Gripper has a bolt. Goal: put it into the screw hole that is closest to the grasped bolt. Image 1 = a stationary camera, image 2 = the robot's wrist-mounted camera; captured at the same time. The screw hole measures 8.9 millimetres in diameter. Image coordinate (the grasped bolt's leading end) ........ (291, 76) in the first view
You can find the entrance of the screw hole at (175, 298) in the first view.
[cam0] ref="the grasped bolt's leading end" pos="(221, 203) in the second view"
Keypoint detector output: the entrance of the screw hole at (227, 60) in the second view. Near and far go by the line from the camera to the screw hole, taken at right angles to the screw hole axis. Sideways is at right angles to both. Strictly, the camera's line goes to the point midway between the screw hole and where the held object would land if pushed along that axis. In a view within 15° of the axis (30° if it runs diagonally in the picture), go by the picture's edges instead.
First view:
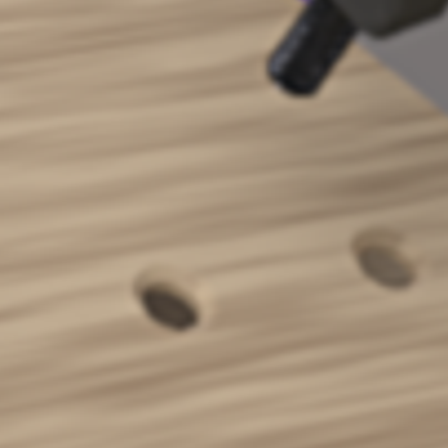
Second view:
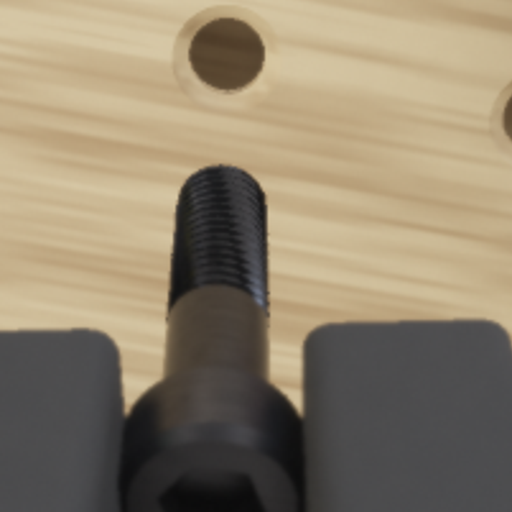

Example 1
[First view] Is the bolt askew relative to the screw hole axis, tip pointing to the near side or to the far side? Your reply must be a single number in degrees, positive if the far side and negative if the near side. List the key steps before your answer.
If it were straight, the bolt would be seen about 52° from end-on
It's seen about 49° from end-on
Its tail end leans 52 - 49 = 3° to the near side, so its tip points to the far side
=> 3
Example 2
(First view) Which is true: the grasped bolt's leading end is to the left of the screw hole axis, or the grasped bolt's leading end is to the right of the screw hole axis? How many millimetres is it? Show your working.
Tip at (291, 76), screw hole at (175, 298)
Gap along the axis ≈ 42.7 mm
Pushed straight in, it lands at (178, 301)
Its miss has a component of 4.3 px right
Scale that way ≈ 7.28 px/mm
Offset = 4.3 / 7.28 = 0.6 mm
=> Right, 0.6 mm
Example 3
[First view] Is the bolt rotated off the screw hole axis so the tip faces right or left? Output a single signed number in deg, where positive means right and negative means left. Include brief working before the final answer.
Tip at (291, 76)
10 mm back along its center line: (327, 26)
If it were straight, that would be at (320, 19)
The difference has a component of 8.8 px right
At about 7.94 px/mm, that's 8.8 / 7.94 = 1.1 mm
Its tail end leans asin(1.1 / 10) = 6° that way, so its tip points left
=> -6
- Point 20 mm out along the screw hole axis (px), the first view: (226, 196)
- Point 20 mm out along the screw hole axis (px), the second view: (224, 114)
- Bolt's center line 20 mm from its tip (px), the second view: (217, 332)
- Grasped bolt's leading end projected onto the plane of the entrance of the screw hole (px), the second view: (227, 66)
